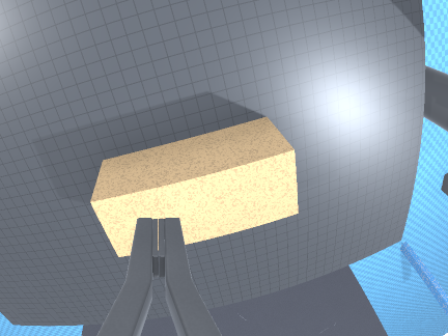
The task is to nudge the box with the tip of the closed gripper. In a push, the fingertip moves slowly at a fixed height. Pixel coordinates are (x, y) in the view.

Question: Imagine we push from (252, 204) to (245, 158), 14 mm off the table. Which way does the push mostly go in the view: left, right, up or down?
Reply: up

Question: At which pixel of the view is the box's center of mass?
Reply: (196, 187)

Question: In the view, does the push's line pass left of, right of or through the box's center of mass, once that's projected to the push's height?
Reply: Right of it

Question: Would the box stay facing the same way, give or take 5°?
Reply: No.
